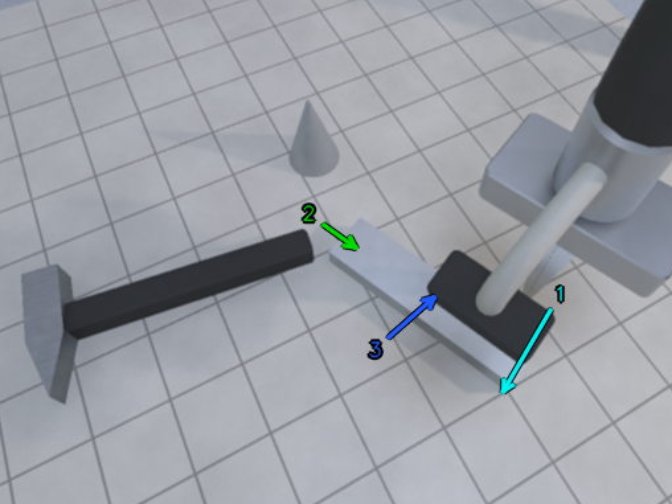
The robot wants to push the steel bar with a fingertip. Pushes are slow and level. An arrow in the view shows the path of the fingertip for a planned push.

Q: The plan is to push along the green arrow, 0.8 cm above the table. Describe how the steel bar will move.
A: It slides along with almost no turn.
